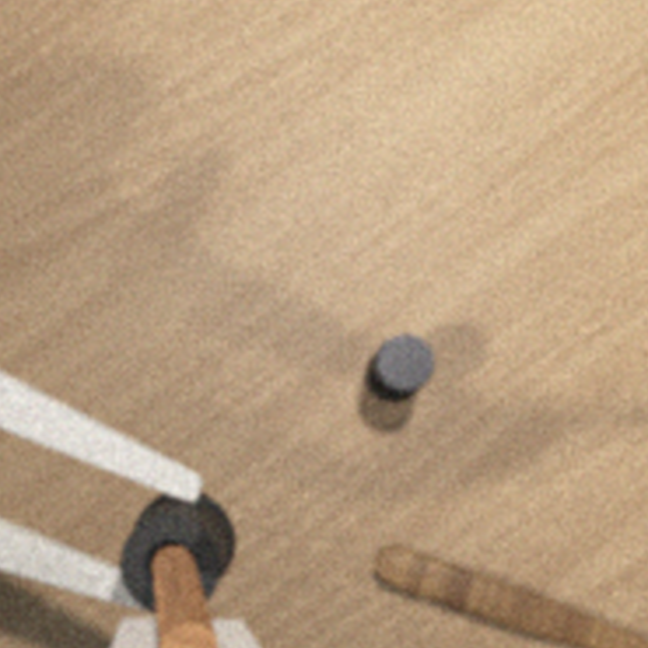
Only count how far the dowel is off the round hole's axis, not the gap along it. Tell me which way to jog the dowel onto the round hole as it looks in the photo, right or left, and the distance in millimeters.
Left, 1.4 millimeters
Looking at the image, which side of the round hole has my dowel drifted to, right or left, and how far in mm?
Right, 1.4 mm
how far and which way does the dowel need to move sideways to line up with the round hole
1.4 mm left
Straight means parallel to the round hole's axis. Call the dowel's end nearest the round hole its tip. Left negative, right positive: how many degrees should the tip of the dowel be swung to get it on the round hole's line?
8°
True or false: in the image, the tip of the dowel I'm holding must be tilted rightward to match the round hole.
True
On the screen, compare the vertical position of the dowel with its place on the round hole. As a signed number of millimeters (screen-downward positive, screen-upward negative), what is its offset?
-1.3 mm
